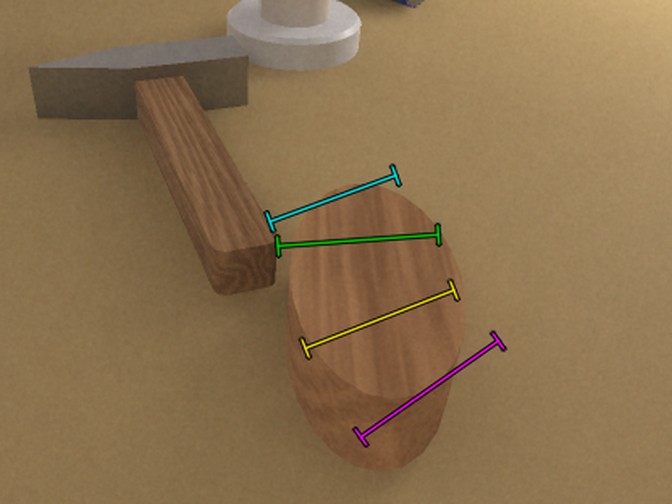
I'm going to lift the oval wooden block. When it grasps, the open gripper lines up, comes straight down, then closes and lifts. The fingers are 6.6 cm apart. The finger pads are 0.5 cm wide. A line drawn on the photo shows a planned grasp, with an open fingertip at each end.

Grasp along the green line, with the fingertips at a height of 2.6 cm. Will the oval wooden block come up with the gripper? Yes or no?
Yes
